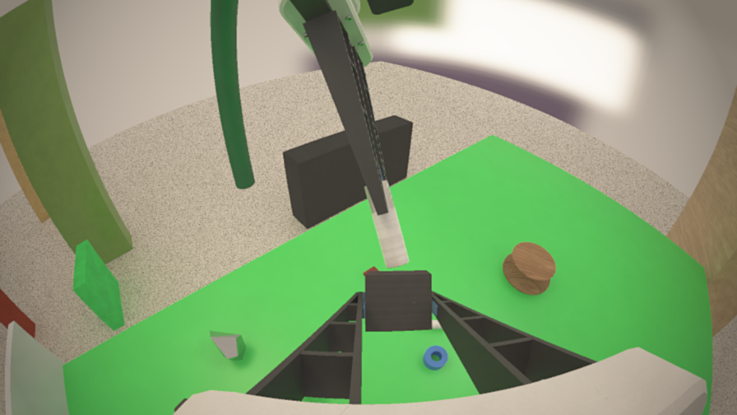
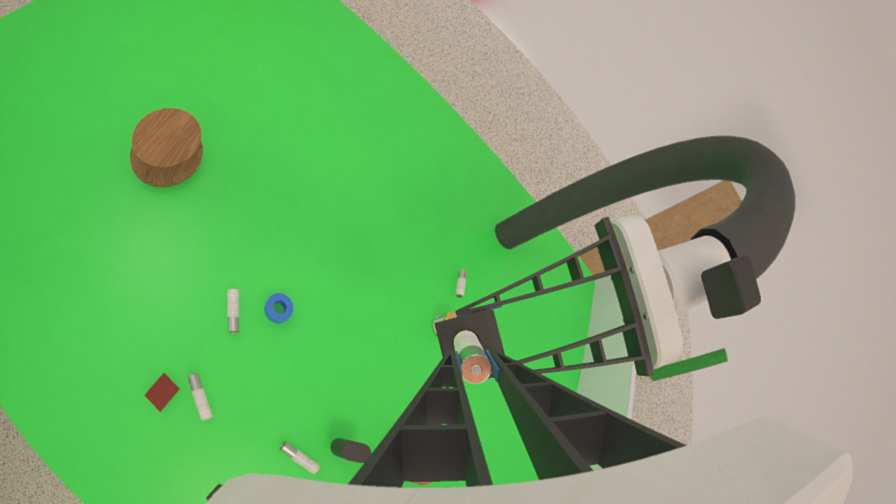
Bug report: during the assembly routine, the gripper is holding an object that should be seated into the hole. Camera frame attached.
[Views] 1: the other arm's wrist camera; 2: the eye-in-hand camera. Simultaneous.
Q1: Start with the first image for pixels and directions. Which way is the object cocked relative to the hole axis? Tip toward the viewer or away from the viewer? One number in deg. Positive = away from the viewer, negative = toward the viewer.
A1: 14.6

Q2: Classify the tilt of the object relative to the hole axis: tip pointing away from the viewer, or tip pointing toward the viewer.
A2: Away

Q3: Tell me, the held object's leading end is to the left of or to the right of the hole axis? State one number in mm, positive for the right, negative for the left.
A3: 1

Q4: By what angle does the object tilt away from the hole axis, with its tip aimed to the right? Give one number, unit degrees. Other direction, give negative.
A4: 13.6

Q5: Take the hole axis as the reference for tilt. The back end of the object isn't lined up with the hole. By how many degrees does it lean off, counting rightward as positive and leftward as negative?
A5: -13.6°

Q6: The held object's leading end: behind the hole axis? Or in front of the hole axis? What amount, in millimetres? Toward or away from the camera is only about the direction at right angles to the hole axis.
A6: 0 mm

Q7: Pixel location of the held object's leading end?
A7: (397, 264)

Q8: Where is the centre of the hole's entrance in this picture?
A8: (396, 271)

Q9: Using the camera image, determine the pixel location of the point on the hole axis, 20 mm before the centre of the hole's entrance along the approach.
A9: (396, 238)

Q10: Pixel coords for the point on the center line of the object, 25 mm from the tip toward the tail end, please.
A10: (386, 224)

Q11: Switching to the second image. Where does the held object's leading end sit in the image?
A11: (465, 342)

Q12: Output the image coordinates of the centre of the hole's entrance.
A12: (467, 342)

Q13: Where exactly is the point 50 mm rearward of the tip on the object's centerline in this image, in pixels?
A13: (475, 369)

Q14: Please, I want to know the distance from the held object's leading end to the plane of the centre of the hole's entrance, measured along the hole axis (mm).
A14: 4 mm

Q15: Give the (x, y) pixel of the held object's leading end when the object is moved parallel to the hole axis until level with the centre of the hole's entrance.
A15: (467, 341)

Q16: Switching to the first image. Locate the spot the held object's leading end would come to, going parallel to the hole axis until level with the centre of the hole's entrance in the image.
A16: (397, 271)

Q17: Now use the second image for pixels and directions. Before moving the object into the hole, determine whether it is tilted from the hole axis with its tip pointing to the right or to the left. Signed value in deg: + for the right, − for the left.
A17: -15.8

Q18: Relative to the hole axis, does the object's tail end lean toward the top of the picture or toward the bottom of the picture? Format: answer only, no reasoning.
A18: Down

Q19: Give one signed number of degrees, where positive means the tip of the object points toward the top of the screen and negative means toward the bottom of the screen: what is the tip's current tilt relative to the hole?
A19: 11.7
